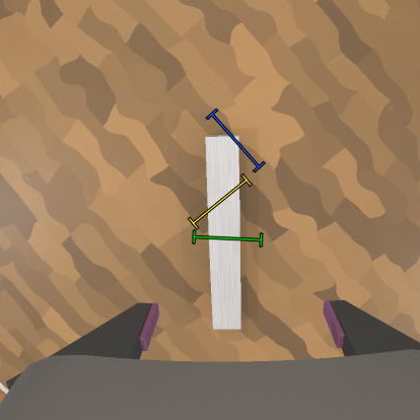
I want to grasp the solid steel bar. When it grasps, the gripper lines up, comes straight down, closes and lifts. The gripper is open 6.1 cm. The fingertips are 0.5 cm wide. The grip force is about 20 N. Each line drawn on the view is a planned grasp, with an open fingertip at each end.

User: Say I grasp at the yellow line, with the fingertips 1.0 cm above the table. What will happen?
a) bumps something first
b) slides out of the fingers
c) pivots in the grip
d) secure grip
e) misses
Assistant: c
